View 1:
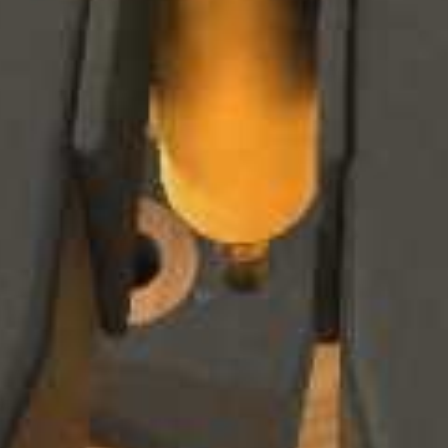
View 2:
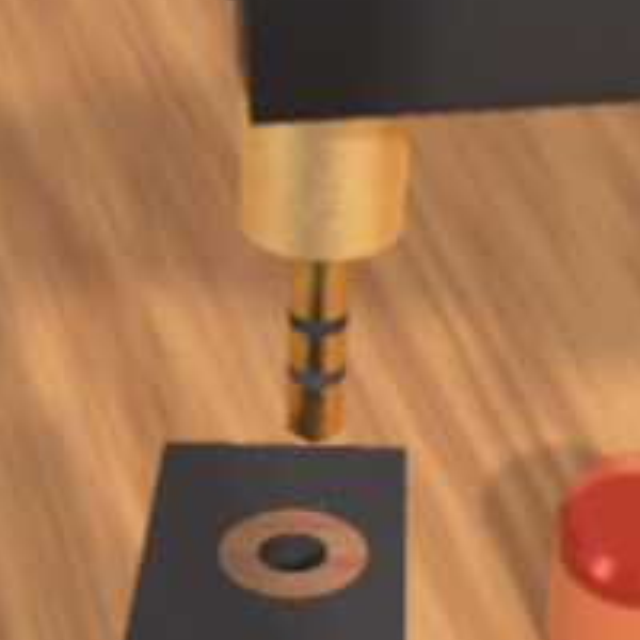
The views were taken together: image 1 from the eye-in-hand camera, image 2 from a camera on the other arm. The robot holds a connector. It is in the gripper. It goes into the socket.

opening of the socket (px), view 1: (130, 260)
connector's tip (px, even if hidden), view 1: (244, 271)
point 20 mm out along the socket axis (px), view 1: (119, 106)
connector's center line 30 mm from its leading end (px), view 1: (234, 27)
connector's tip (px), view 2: (313, 431)
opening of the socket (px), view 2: (292, 552)
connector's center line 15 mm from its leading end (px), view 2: (322, 206)
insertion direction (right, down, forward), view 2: [0.01, 0.78, 0.62]
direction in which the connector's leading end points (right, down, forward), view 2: [-0.02, 0.77, 0.64]
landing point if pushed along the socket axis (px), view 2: (313, 481)
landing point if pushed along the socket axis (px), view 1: (243, 296)

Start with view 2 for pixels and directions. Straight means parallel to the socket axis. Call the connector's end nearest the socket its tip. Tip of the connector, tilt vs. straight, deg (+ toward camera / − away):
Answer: -2°

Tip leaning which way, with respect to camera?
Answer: Away from the camera.

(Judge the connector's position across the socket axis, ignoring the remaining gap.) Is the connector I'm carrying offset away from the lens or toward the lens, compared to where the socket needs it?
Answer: It's offset away from the lens.

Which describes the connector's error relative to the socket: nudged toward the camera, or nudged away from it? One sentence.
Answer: It's nudged away from the camera.

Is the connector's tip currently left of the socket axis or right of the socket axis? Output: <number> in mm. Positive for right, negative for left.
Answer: 1.2

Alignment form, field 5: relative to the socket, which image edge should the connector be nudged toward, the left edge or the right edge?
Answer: Left edge

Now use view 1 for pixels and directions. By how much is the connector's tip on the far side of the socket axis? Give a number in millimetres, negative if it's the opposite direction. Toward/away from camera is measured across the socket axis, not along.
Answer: -2.7

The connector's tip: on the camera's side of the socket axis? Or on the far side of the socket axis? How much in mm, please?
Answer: camera's side, 2.7 mm

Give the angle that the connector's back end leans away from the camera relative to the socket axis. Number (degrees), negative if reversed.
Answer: -1

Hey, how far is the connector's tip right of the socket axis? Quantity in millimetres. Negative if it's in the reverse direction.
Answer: 7.4

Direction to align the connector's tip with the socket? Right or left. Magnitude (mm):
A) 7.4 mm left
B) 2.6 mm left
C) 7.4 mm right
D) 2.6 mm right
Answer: A
